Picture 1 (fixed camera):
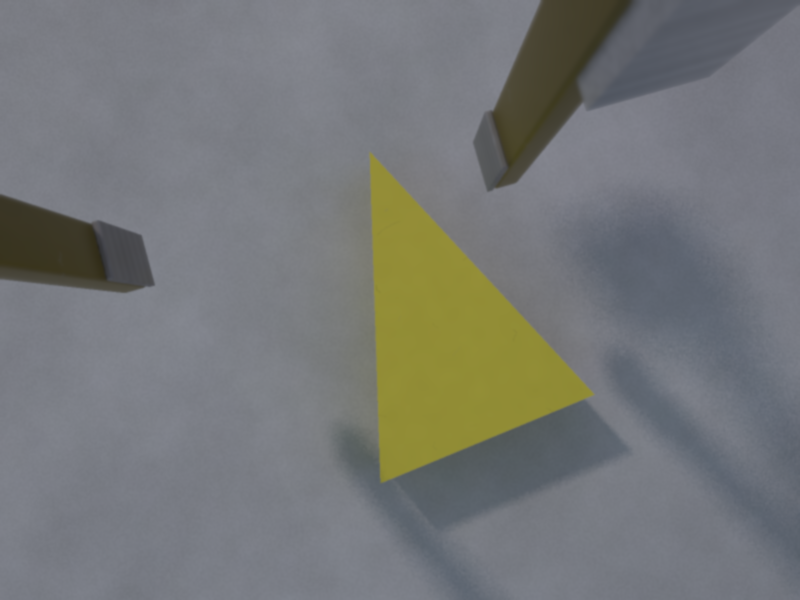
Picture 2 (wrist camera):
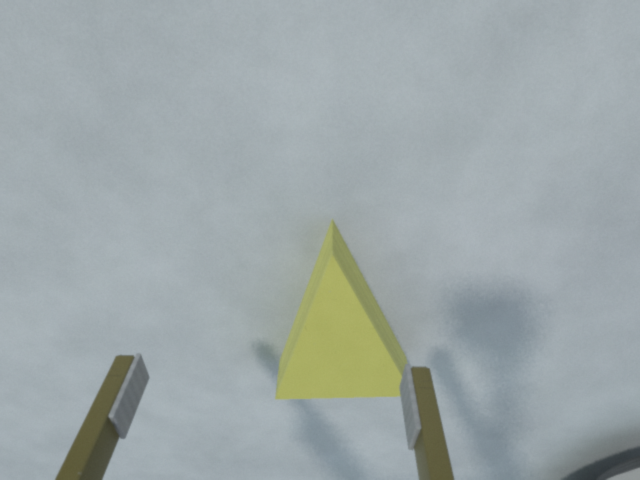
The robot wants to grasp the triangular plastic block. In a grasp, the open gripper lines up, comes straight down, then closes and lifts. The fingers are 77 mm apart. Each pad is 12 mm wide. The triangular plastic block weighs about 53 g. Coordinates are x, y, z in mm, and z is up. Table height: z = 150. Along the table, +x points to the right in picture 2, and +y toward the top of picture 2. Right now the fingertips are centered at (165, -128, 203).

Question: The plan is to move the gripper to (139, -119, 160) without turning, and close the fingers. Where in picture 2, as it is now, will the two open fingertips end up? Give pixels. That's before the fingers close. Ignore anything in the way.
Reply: (111, 251) and (318, 260)

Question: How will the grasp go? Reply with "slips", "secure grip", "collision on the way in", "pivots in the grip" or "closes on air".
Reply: collision on the way in
